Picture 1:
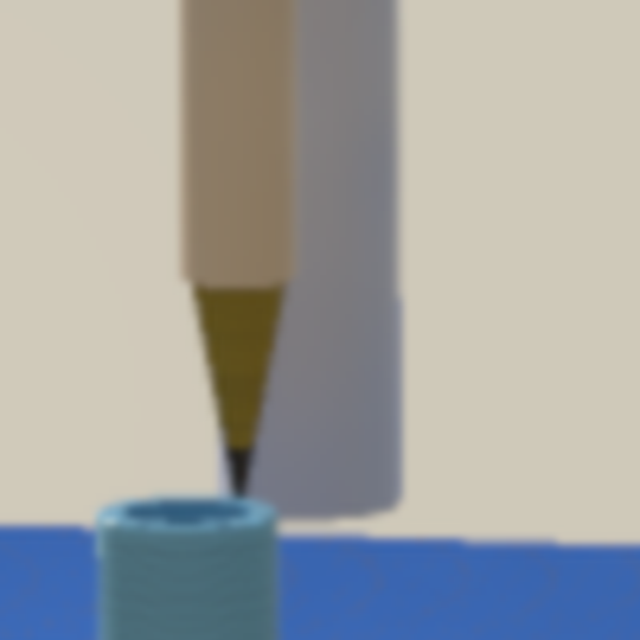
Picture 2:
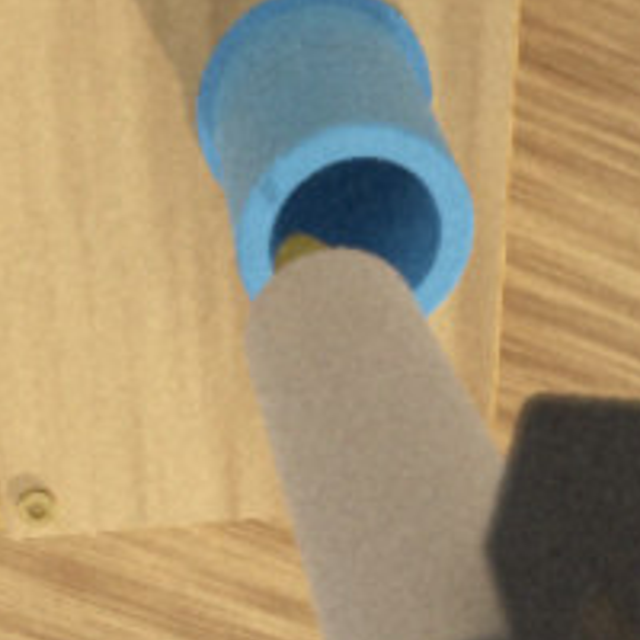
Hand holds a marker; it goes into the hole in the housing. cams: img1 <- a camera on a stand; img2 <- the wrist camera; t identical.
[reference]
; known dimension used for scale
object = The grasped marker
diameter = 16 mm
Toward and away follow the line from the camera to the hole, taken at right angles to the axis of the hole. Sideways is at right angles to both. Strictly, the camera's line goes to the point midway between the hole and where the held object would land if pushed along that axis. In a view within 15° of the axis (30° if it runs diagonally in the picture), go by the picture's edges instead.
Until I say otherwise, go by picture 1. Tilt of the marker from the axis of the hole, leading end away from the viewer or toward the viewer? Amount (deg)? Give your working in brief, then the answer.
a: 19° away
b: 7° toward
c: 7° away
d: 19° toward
If it were straight, the marker would be seen about 80° from end-on
It's seen about 73° from end-on
Its tail end leans 80 - 73 = 7° toward the viewer, so its leading end points away from the viewer
=> c
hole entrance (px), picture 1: [186, 511]
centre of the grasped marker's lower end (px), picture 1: [239, 497]
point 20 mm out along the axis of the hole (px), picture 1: [185, 371]
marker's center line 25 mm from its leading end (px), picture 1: [238, 325]
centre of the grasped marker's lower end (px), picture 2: [290, 236]
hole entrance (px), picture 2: [354, 241]
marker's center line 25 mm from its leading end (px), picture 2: [320, 310]
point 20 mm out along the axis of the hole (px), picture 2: [379, 320]
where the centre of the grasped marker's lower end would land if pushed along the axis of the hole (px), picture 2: [288, 229]
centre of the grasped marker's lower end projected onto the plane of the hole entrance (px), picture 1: [239, 511]

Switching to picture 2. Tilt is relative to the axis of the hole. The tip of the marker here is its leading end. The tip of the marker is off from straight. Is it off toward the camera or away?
away

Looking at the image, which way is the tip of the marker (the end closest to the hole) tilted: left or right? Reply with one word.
left

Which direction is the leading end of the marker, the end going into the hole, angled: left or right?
left
